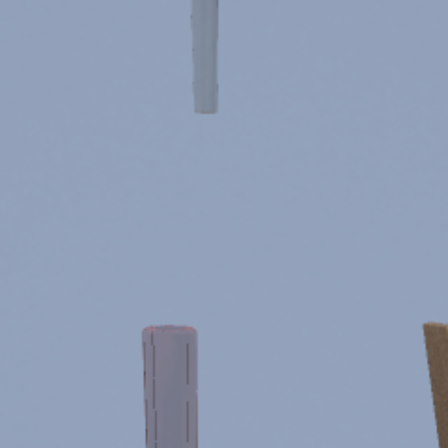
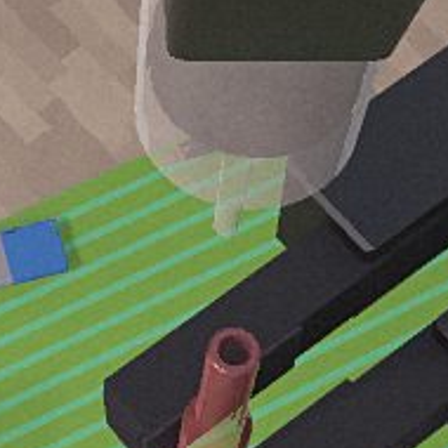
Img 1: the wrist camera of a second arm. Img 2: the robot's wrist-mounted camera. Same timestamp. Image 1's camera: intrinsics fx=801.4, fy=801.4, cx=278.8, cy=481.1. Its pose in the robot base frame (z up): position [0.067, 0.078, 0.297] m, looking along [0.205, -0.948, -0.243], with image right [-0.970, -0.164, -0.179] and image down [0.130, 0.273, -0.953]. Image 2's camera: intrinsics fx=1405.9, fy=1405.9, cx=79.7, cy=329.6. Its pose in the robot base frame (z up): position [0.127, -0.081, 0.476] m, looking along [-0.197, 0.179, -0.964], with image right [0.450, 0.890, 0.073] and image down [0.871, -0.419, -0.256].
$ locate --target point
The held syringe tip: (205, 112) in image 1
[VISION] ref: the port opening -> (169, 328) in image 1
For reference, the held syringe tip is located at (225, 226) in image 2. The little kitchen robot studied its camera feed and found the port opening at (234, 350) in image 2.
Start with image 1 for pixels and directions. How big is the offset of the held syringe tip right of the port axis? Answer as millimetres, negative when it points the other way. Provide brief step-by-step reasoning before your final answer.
Tip at (205, 112), port at (169, 328)
Gap along the axis ≈ 27.1 mm
Pushed straight in, it lands at (207, 328)
Its miss has a component of 37.9 px right
Scale that way ≈ 7.37 px/mm
Offset = 37.9 / 7.37 = 5.1 mm
Final answer: 5.1

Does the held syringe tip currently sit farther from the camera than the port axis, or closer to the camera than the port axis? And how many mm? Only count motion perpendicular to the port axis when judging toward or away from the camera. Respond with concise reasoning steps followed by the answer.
Image 1: tip at (205, 112), port at (169, 328)
Image 2: tip at (225, 226), port at (234, 350)
Let g be the gap along the axis, d the offset away from image 1's camera, and s the offset to the right in image 1
s ≈ 5.1 mm
In image 1 it looks 26.9 mm out along the axis: 0.99 g + 0.12 d = 26.9
In image 2 it looks 14.2 mm out along the axis: 0.44 g - 0.76 d + 0.49 s = 14.2
Solving: g = 27.1 mm, d = 0.3 mm
Final answer: Farther, 0.3 mm
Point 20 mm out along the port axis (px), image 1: (165, 170)
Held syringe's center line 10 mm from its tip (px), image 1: (204, 23)
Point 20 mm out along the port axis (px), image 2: (250, 281)
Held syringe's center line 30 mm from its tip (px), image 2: (253, 76)
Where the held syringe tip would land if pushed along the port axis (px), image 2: (207, 325)

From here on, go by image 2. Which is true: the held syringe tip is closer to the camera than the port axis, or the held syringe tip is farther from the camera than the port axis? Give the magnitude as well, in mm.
Farther, 2.8 mm

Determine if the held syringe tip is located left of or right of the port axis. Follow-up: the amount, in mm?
Left, 4.3 mm

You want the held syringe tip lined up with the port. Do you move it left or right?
Right
